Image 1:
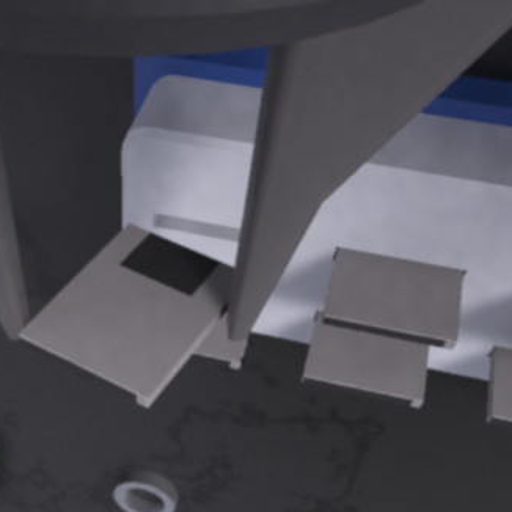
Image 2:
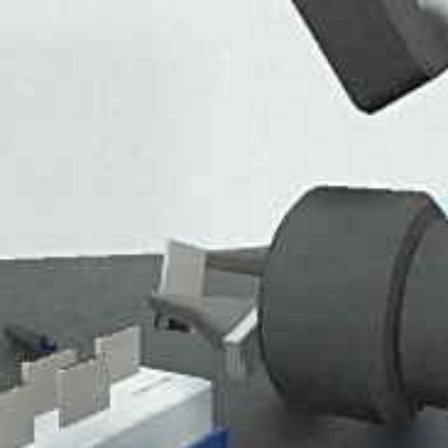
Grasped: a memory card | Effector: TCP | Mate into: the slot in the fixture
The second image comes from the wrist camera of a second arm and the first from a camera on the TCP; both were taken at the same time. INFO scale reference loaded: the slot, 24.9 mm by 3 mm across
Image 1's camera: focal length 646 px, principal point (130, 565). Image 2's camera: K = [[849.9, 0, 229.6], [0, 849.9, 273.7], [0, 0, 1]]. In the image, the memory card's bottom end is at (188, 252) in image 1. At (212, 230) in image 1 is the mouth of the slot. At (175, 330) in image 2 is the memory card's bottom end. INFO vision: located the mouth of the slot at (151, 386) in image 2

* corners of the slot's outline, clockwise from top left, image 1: (153, 212), (274, 234), (271, 248), (152, 226)
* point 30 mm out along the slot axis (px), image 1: (174, 332)
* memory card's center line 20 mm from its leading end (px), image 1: (124, 323)
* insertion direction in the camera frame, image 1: [0.28, -0.85, 0.45]
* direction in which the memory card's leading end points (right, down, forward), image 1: [0.55, -0.75, 0.38]
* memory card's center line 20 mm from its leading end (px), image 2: (182, 276)
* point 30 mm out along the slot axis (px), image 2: (149, 309)
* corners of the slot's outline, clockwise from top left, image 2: (127, 395), (167, 377), (173, 378), (134, 396)
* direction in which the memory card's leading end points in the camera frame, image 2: [-0.14, 0.99, -0.07]
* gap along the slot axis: 23.2 mm
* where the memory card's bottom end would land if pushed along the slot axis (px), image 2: (176, 391)
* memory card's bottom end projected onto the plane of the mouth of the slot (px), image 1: (218, 174)

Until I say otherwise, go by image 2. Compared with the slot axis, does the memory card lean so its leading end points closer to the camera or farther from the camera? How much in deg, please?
14° closer

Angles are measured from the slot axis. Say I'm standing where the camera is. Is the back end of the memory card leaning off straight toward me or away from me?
Away

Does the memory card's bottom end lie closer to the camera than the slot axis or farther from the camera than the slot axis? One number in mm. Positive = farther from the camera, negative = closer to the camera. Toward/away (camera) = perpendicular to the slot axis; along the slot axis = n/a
-6.7

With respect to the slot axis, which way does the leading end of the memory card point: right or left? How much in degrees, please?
9° left

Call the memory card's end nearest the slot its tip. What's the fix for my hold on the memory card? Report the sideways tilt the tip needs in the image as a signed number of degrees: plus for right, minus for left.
9°

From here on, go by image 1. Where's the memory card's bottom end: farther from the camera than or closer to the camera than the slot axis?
closer
